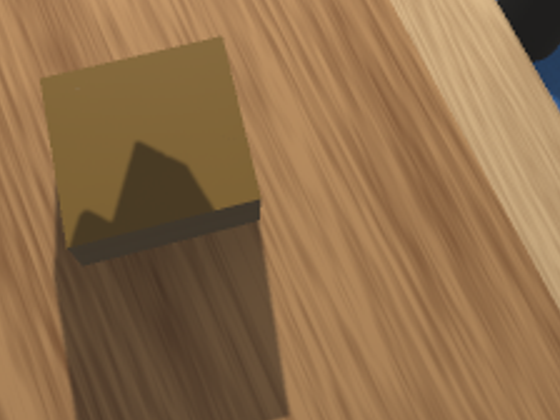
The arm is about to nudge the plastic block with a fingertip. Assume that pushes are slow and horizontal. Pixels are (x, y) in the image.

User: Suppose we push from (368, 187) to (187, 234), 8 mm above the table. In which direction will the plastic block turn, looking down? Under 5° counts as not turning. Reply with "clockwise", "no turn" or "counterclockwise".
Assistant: clockwise
